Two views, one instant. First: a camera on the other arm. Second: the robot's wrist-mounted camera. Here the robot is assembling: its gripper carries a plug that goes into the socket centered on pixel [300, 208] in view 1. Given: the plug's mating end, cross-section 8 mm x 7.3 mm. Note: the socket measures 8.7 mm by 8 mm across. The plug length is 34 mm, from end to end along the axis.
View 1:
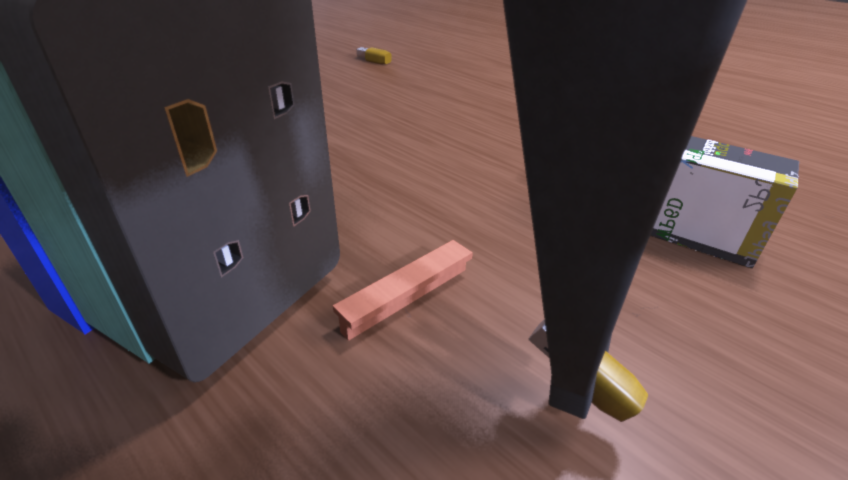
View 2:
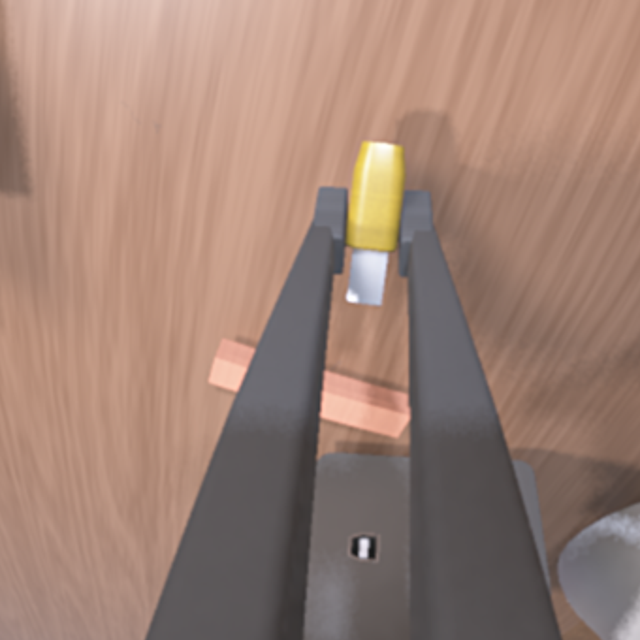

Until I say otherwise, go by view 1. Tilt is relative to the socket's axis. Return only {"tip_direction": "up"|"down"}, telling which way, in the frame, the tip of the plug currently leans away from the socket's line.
{"tip_direction": "up"}

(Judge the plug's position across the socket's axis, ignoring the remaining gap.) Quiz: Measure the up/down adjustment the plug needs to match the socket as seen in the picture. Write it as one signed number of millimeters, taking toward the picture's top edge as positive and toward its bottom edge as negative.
+6.8 mm

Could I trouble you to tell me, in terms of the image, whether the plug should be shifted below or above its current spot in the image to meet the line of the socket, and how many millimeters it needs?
Above, 6.8 mm

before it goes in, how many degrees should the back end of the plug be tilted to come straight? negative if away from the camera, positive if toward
+15°

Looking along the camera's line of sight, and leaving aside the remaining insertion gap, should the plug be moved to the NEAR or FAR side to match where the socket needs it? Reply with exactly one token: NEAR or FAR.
NEAR

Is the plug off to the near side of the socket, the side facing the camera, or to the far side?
far
